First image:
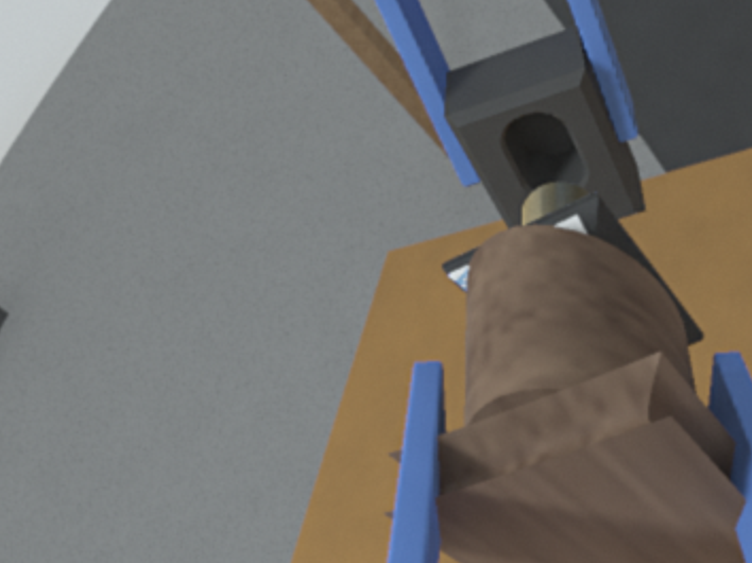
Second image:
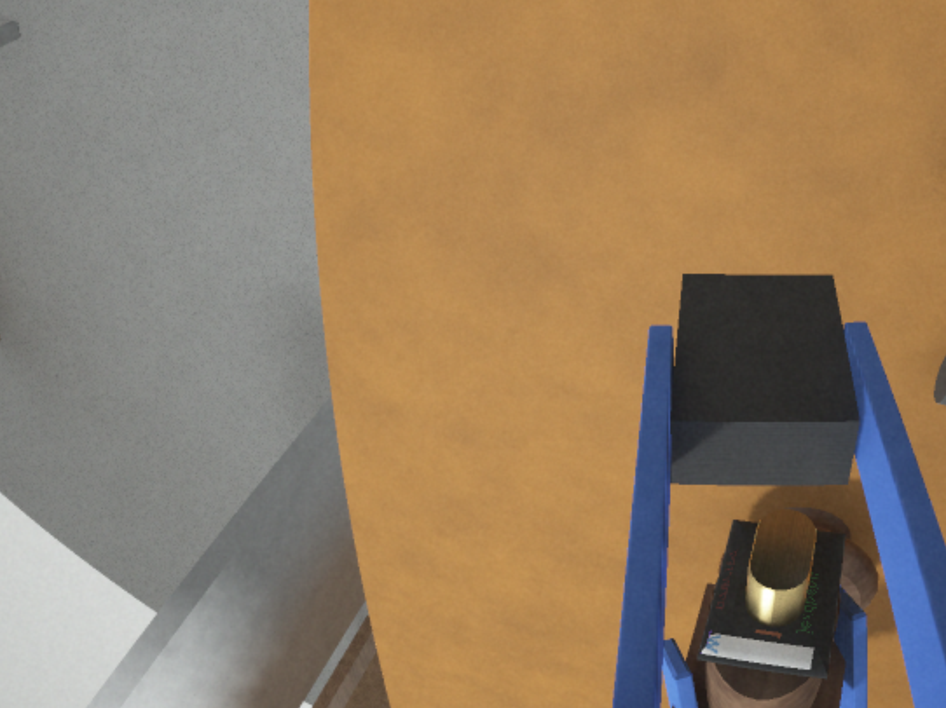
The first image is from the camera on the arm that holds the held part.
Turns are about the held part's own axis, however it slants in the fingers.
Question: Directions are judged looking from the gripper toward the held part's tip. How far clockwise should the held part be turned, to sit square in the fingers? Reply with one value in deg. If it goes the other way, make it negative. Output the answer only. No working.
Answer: 32
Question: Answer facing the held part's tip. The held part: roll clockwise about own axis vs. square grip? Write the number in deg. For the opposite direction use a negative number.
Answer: 32
